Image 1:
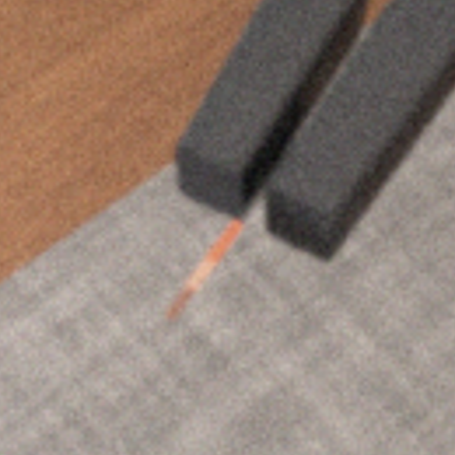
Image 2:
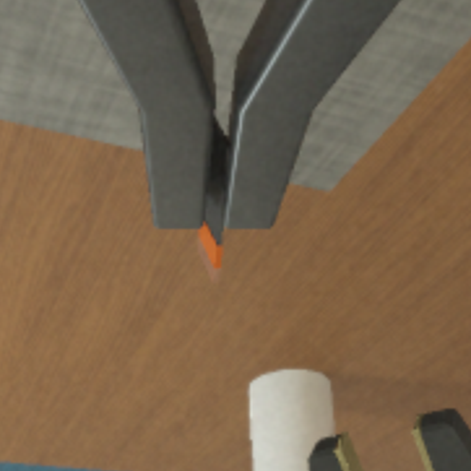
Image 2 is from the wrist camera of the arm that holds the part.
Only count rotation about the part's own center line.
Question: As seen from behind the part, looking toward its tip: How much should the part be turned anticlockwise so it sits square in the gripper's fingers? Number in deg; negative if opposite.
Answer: -20
